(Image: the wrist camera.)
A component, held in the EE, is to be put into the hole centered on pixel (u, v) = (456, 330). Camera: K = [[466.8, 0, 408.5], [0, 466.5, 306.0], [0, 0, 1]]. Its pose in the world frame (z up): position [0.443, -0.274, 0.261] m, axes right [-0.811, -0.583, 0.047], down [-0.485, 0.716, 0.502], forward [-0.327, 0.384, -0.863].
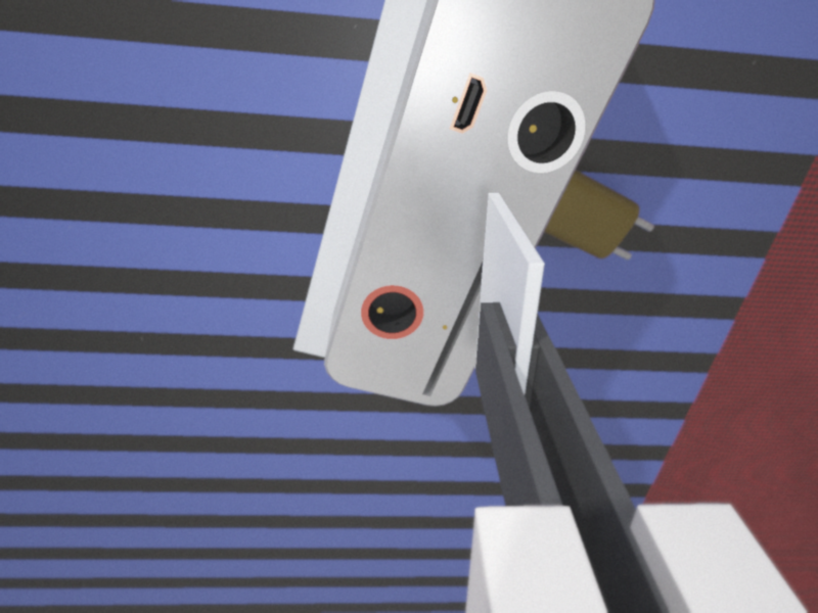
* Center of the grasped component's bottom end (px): [485, 288]
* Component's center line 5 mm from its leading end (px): [487, 295]
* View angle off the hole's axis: 34°
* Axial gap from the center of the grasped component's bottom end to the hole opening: 7.1 mm
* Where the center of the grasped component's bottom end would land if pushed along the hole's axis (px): [481, 279]
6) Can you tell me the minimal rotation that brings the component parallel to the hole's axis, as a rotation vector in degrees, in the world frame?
[1, -2, 0]
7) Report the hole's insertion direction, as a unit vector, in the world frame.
[0.00, 0.00, -1.00]
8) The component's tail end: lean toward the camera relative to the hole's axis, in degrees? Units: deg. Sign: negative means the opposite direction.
1
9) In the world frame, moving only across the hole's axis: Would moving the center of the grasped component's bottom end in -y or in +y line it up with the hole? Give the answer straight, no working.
+y
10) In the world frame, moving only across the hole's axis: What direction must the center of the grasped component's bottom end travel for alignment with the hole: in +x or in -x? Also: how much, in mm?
-x, 5.9 mm
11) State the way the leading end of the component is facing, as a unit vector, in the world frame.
[-0.04, -0.01, -1.00]
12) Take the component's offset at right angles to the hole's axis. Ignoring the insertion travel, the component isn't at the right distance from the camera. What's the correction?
Move it farther from the camera.
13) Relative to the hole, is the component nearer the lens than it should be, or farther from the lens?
Nearer
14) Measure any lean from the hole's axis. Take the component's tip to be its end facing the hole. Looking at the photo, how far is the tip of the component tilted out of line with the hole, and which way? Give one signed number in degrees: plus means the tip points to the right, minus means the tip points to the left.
2°
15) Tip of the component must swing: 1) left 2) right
1
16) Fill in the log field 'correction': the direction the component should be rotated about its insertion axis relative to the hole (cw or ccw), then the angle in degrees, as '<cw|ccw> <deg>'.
cw 19
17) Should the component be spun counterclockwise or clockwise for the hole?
Clockwise
